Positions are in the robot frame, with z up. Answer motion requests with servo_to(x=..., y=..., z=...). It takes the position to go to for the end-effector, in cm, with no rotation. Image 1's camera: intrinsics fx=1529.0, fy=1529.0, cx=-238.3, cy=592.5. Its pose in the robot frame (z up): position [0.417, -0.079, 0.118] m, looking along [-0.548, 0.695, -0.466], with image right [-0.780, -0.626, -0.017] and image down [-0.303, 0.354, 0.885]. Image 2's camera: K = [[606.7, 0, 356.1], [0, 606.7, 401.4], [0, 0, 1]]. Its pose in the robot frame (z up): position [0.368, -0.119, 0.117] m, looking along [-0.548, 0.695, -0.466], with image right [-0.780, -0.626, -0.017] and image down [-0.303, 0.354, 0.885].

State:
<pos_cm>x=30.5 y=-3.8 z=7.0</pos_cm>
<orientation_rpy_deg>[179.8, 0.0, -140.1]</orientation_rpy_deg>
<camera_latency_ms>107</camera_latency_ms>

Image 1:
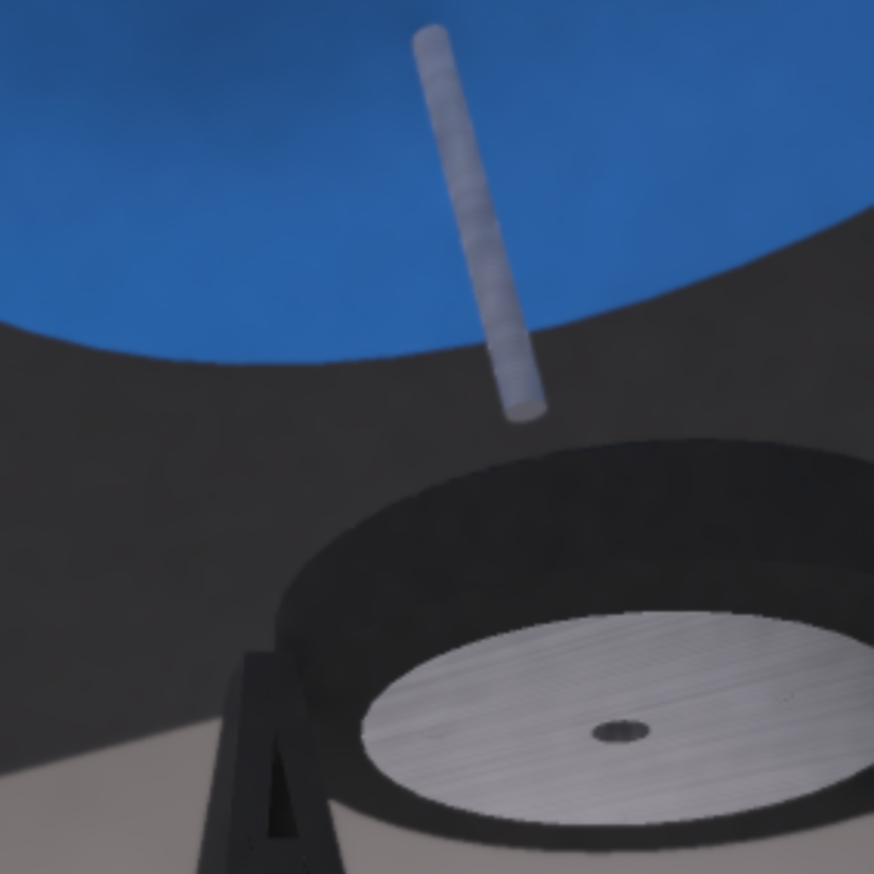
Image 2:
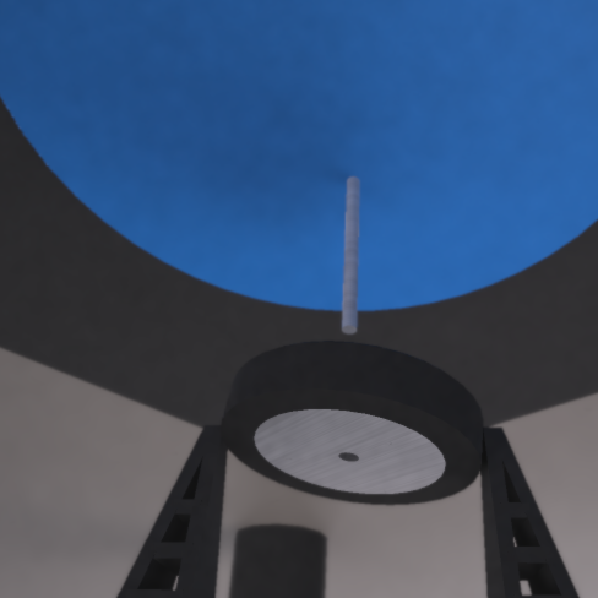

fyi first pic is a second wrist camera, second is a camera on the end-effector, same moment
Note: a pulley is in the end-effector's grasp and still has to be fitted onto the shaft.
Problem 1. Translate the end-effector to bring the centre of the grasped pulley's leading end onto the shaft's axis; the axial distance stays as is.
servo_to(x=30.6, y=-3.7, z=7.0)
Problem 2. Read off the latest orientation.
[179.8, 0.0, -140.1]
